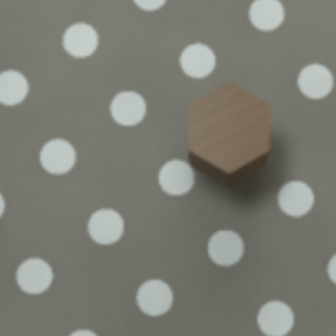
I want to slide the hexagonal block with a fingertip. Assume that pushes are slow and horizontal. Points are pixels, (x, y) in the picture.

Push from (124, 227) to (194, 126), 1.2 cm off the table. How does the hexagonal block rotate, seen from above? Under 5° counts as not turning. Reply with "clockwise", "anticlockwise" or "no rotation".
clockwise
